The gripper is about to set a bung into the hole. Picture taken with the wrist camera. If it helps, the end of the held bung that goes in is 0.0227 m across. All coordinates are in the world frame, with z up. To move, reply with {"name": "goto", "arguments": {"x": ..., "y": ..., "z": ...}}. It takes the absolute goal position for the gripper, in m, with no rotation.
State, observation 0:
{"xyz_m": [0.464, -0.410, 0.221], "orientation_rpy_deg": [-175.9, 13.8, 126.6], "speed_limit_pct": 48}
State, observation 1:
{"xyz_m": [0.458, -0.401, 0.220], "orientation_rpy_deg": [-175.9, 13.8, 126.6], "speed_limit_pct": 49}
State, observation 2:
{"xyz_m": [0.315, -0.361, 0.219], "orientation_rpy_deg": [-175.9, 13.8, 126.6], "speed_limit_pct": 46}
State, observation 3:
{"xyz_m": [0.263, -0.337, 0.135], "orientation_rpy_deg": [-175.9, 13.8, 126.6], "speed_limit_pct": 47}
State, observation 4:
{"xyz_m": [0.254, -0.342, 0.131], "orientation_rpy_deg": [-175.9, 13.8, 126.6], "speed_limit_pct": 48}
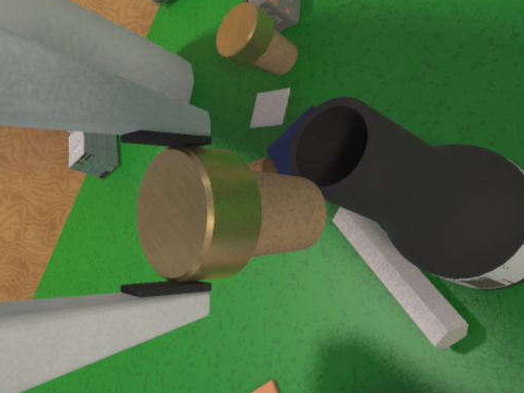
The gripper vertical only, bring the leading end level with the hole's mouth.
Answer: {"name": "goto", "arguments": {"x": 0.254, "y": -0.342, "z": 0.126}}

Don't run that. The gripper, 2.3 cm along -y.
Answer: {"name": "goto", "arguments": {"x": 0.254, "y": -0.365, "z": 0.131}}
